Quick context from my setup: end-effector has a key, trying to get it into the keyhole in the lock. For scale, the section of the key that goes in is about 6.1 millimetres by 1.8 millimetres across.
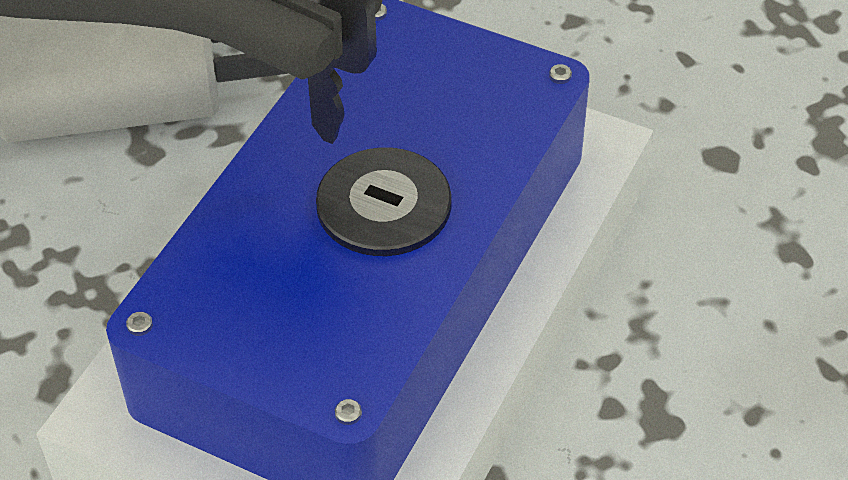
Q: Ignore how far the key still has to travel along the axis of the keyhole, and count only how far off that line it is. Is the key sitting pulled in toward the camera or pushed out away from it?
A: Pushed out away from the camera, 6.4 mm.

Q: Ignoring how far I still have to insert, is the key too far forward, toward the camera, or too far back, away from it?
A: It's too far back.

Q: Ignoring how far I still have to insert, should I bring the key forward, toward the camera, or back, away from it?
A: I should bring it forward.

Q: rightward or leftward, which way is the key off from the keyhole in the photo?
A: leftward

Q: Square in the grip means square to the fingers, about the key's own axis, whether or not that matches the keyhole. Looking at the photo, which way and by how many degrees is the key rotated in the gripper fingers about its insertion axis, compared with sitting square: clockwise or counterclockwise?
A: counterclockwise, 5°
